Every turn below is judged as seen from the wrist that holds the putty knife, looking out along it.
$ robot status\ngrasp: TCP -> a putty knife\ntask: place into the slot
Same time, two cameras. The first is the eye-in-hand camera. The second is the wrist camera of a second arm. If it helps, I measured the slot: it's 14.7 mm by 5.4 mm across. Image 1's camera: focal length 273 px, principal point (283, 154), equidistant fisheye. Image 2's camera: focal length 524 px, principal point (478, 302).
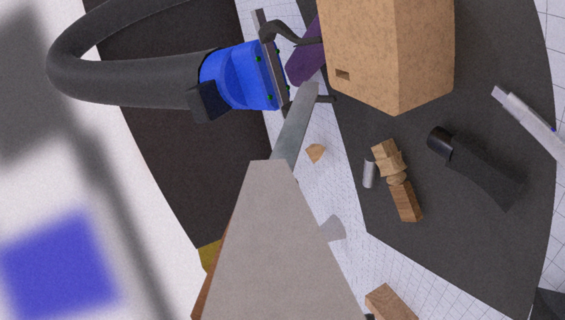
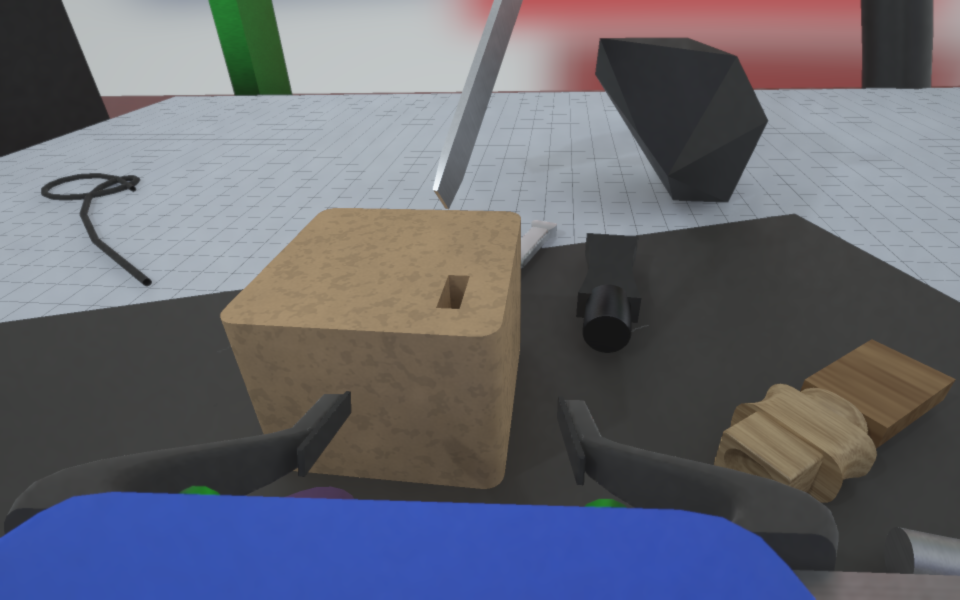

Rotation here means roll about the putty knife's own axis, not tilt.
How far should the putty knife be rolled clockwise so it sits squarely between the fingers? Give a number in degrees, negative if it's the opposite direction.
5
